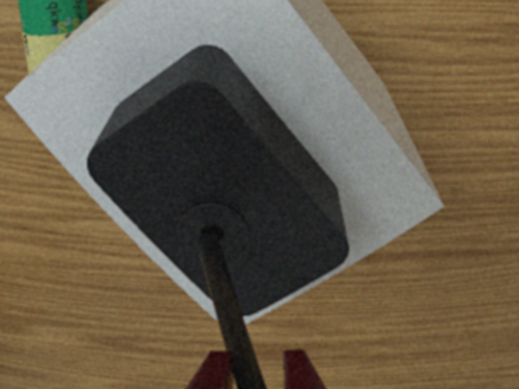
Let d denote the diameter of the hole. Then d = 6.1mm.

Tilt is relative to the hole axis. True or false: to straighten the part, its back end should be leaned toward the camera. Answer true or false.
true

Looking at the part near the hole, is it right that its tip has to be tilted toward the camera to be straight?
No

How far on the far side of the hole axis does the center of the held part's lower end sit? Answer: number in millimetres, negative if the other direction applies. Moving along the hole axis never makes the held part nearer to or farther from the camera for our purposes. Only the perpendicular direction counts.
-3.4

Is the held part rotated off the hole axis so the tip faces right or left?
Left

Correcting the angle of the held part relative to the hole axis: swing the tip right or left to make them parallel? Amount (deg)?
16 degrees right
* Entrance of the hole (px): (212, 234)
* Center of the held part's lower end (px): (208, 241)
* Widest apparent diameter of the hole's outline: 22 px
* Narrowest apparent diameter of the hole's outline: 18 px
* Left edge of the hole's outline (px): (201, 233)
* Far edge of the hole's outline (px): (211, 243)
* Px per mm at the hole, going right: 3.7
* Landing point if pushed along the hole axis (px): (210, 224)
